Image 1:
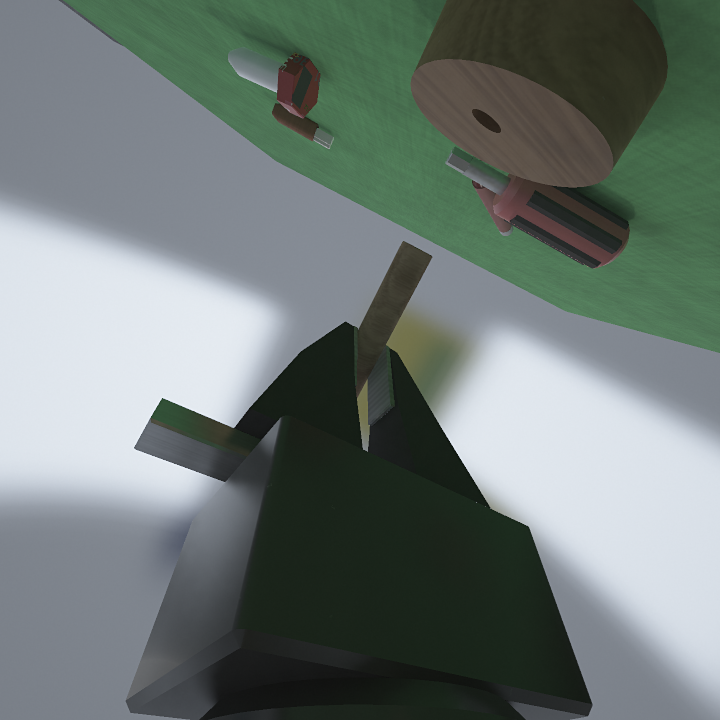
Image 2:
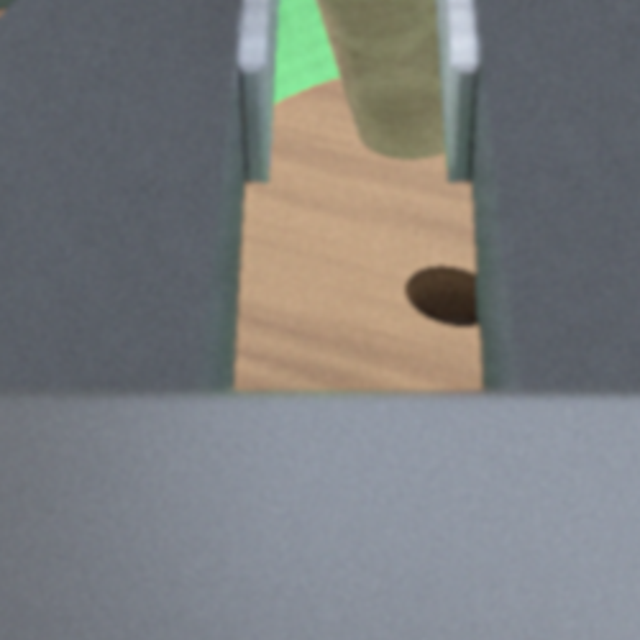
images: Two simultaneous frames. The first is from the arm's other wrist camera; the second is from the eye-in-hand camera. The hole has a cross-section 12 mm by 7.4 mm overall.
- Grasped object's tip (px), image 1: (418, 248)
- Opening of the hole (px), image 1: (486, 121)
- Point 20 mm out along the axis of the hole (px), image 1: (451, 188)
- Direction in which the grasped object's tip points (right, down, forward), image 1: [0.44, -0.85, -0.29]
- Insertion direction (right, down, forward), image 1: [0.45, -0.85, -0.27]
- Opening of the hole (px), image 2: (452, 296)
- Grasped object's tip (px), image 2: (414, 129)
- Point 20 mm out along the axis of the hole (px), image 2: (437, 231)
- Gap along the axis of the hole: 40 mm
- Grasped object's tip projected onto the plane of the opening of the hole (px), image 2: (449, 274)
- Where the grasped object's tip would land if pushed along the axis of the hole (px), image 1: (483, 123)

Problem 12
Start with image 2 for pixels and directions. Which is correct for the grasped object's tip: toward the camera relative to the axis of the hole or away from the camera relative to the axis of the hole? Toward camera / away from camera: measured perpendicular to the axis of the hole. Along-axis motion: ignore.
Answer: Away

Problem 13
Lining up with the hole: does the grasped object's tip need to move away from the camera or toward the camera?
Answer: Toward

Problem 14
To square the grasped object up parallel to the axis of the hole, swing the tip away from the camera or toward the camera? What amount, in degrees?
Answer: Away, 1.1 deg

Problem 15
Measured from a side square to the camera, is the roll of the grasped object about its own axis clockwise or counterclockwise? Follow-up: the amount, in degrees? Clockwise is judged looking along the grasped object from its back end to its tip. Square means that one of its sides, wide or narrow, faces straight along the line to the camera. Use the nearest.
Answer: Clockwise, 11.9 deg

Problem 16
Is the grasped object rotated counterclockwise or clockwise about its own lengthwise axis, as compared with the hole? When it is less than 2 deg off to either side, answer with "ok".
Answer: Counterclockwise

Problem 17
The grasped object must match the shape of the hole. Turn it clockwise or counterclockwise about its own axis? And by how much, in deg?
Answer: Clockwise, 17.8 deg

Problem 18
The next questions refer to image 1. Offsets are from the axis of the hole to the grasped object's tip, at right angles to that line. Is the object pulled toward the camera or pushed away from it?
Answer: pushed

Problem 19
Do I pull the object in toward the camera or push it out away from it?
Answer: Pull it in toward the camera, 3 mm.
